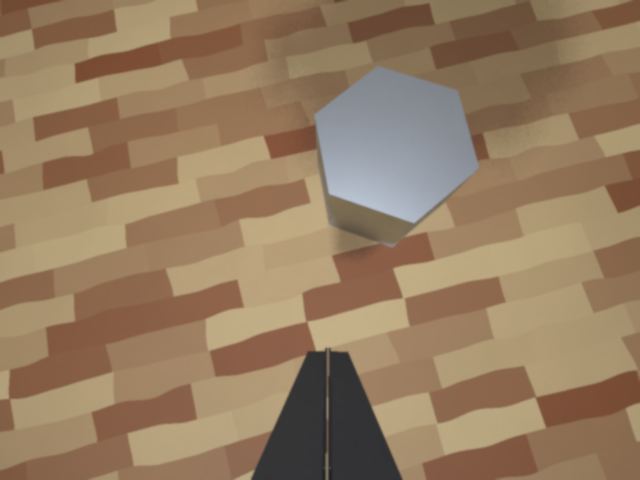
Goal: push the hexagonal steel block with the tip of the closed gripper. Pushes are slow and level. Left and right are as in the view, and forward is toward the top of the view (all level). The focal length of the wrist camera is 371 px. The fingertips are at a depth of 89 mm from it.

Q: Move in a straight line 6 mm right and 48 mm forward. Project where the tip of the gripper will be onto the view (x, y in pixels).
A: (351, 176)

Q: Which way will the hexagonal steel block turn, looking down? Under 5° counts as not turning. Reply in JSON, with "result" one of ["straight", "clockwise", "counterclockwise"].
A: {"result": "clockwise"}

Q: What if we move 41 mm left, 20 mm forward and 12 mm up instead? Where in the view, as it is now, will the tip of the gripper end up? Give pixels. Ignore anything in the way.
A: (142, 277)
